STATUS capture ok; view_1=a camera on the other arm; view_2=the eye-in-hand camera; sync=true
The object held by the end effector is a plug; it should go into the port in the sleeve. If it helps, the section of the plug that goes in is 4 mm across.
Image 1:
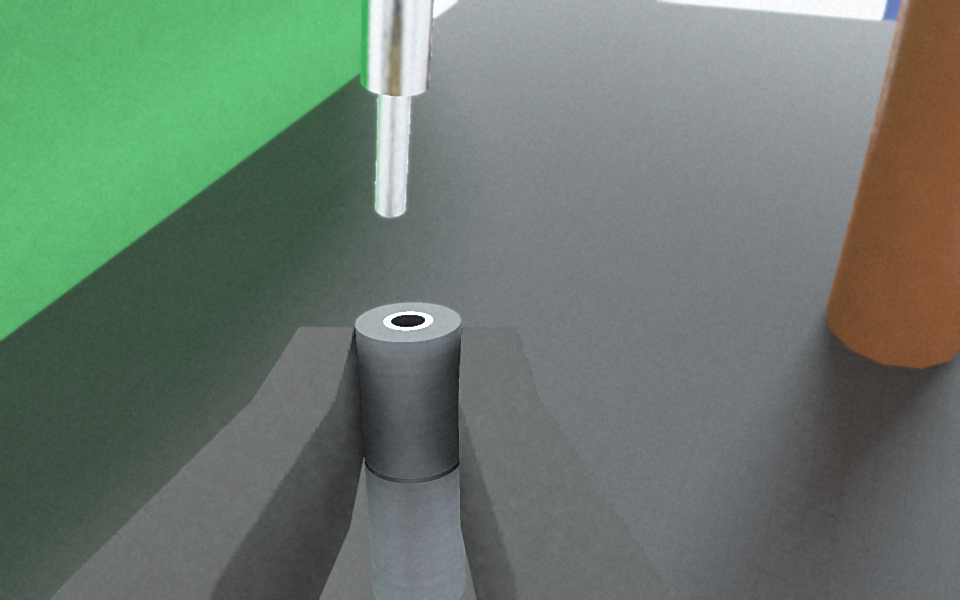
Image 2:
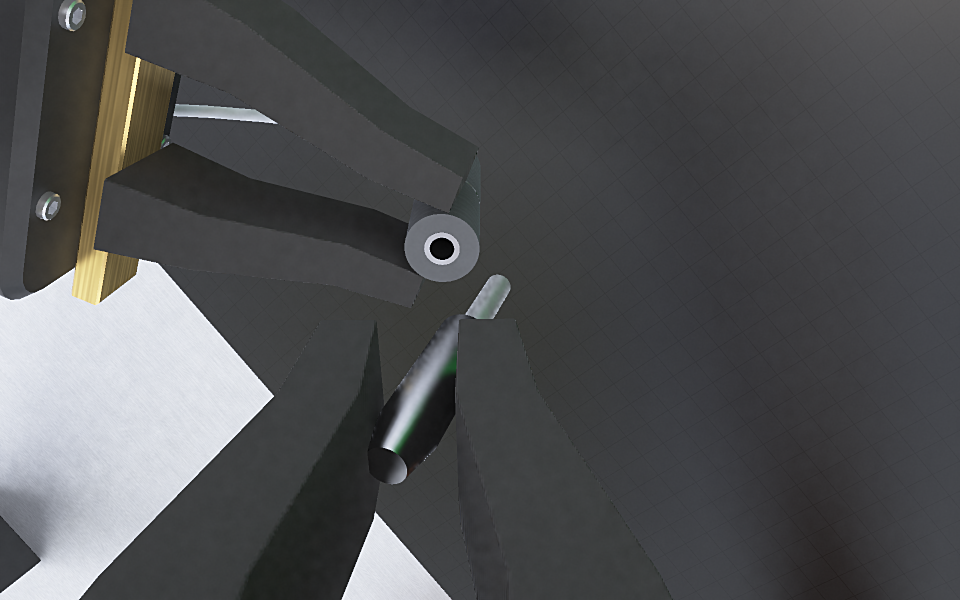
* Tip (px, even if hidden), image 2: (499, 283)

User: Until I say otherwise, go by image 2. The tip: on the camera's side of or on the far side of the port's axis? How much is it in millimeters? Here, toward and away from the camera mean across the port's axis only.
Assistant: 0 mm

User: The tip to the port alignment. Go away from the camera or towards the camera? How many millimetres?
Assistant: 0 mm
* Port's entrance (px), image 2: (442, 248)
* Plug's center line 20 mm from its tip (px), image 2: (461, 345)

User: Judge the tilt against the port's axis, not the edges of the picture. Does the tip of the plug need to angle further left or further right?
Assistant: Further left

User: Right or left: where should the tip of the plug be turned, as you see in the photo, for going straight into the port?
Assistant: left
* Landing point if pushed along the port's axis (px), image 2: (498, 253)
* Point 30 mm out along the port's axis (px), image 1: (397, 75)

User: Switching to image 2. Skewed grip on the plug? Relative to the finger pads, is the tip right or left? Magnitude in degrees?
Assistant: 17.2° right

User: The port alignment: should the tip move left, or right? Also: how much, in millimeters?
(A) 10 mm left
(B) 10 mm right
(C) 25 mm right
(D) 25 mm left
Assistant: A

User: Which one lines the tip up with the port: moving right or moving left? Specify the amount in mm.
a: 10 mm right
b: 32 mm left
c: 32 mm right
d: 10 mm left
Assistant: d
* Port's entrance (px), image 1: (408, 321)
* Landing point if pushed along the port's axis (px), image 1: (394, 294)
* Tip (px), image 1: (390, 212)
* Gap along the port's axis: 12 mm

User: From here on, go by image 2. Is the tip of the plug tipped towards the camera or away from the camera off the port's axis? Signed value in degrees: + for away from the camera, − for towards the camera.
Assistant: -0.8

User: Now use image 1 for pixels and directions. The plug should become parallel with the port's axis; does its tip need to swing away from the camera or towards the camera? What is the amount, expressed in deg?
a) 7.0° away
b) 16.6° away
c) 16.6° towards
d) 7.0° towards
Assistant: c

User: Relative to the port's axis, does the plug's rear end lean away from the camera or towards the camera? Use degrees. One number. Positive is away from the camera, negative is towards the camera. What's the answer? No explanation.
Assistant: -16.6
